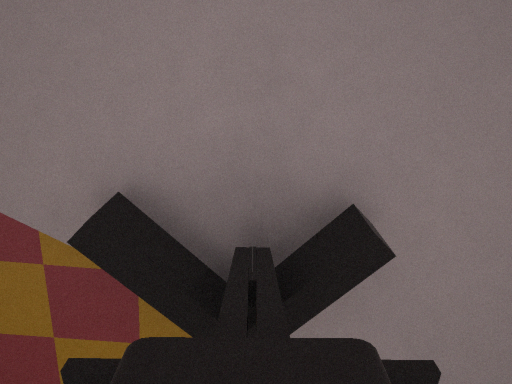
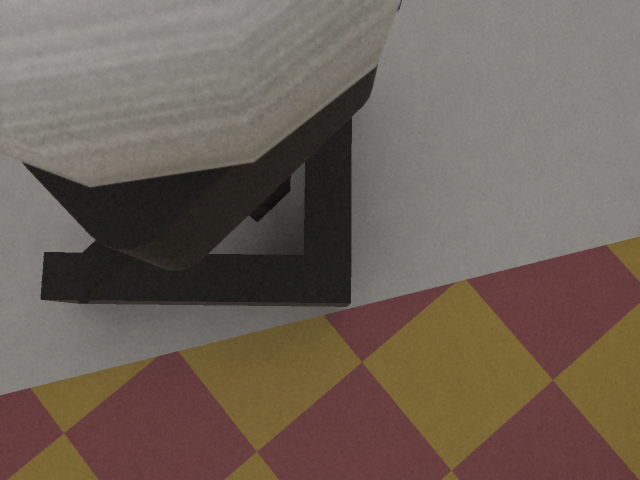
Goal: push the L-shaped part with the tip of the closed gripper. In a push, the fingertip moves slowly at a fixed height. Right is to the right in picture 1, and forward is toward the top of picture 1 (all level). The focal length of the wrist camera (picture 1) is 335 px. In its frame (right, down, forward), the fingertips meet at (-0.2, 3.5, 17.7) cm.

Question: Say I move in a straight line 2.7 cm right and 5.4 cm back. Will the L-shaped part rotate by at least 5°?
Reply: Yes.

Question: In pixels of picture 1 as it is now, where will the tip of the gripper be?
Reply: (298, 337)

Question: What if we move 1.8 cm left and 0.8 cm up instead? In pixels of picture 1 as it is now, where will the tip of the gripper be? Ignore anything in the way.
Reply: (217, 267)
